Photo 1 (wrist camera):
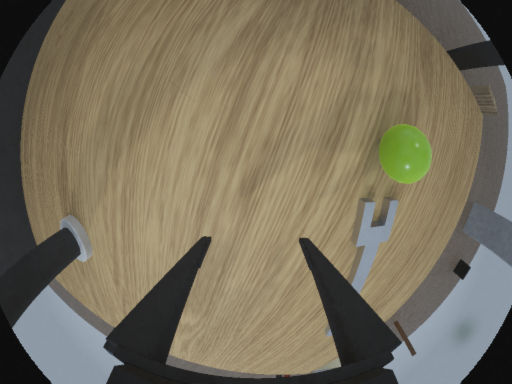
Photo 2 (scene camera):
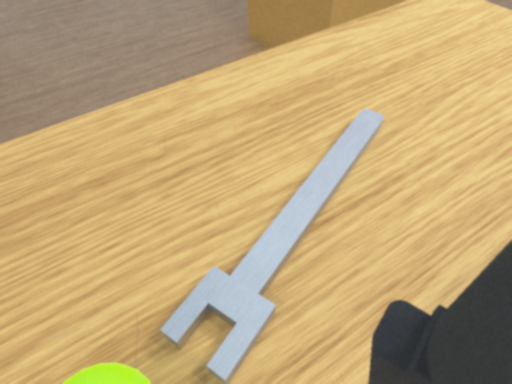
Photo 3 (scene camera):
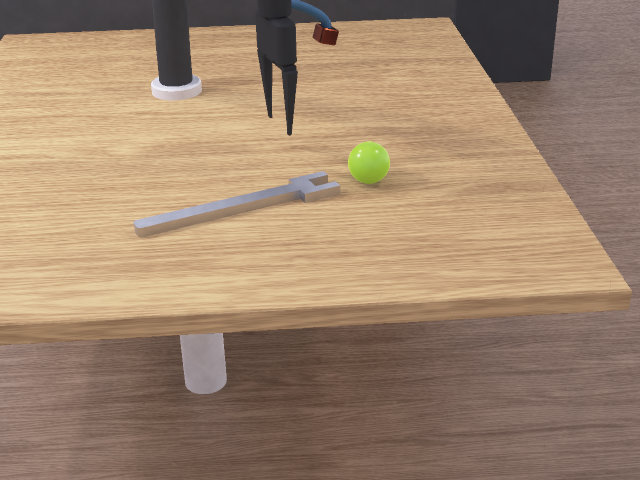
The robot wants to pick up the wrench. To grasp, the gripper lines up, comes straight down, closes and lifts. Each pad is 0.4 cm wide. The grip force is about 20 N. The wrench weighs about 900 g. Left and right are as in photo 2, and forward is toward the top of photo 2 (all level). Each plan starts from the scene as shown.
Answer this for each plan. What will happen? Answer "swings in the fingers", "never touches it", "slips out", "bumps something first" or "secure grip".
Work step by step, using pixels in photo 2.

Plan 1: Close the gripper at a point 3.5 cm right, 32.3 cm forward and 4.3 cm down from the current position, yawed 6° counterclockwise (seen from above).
Open fingertips: (337, 103) and (399, 122)
Their height above the table: 0.2 cm
Way in: clear.
Between the pads: nothing. They close 0.9 cm to the side of it.
Answer: never touches it

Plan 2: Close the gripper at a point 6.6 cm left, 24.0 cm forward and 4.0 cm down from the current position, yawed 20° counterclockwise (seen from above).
Open fingertips: (242, 158) and (314, 173)
Their height above the table: 0.5 cm
Way in: a finger hits the wrench at (315, 168).
Answer: bumps something first

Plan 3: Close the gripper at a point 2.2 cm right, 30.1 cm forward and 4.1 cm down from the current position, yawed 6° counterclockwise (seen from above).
Open fingertips: (328, 113) and (392, 135)
Their height above the table: 0.4 cm
Way in: clear.
The fingers overlap it by 1.0 cm from their tips.
Width at the pads: 2.3 cm
Once gripped, the pads press on it head-on.
Weight: about 900 g
Center of mass: (297, 217), 14.5 cm horizontally from the middle of where it's gripped
That's more twist than the pads can resist.
Answer: swings in the fingers

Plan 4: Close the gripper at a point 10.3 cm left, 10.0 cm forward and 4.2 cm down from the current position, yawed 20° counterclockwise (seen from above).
Open fingertips: (186, 297) and (282, 325)
Their height above the table: 0.4 cm
Way in: clear.
The fingers overlap it by 1.1 cm from their tips.
Width at the pads: 5.6 cm
Once gripped, the pads press on it about 15° from head-on.
Weight: about 900 g
Center of mass: (297, 217), 9.6 cm horizontally from the middle of where it's gripped
That's more twist than the pads can resist.
Answer: swings in the fingers

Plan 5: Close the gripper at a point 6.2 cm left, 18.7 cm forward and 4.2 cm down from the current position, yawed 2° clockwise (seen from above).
Open fingertips: (252, 192) and (320, 233)
Their height above the table: 0.3 cm
Way in: clear.
The fingers overlap it by 1.1 cm from their tips.
Width at the pads: 2.4 cm
Once gripped, the pads press on it head-on.
Weight: about 900 g
Center of mass: (297, 217), 0.1 cm horizontally from the middle of where it's gripped
The pads can hold that.
Answer: secure grip

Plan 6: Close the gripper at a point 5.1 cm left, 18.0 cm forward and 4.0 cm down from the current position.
Open fingertips: (264, 197) and (337, 237)
Their height above the table: 0.6 cm
Way in: clear.
The fingers overlap it by 0.8 cm from their tips.
Width at the pads: 2.3 cm
Once gripped, the pads press on it head-on.
Weight: about 900 g
Center of mass: (297, 217), 0.3 cm horizontally from the middle of where it's gripped
The pads can hold that.
Answer: secure grip
